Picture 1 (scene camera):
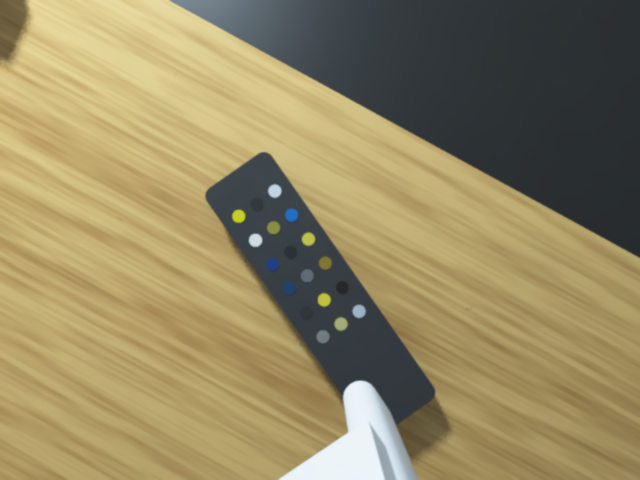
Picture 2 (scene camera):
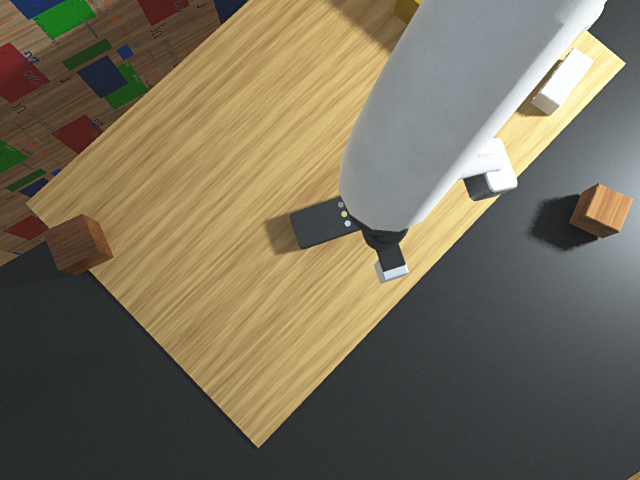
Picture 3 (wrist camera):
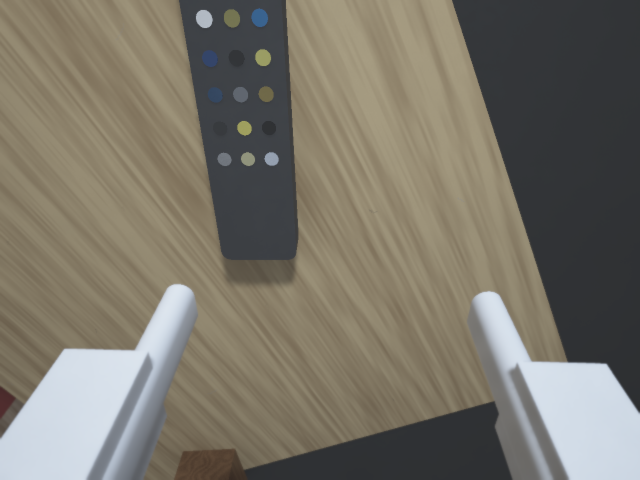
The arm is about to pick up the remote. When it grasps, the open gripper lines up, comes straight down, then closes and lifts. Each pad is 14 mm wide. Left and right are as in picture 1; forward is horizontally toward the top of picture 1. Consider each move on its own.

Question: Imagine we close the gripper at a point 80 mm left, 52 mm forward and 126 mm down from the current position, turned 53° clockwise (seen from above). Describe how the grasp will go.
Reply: It slips out as the fingers close.

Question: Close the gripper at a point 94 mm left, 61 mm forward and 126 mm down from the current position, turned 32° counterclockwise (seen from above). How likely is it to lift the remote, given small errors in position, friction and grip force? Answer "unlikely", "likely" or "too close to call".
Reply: unlikely

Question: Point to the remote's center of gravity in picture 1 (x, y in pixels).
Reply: (319, 291)

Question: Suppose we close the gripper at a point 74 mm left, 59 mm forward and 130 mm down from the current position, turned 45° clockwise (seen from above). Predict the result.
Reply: It slips out as the fingers close.

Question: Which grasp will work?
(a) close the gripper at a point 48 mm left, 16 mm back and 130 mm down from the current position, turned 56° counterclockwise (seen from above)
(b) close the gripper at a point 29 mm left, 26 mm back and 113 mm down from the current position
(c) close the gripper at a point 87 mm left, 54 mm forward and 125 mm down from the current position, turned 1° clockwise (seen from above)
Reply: (c)

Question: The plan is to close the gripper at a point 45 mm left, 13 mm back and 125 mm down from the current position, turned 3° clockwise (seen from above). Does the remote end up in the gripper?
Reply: Yes
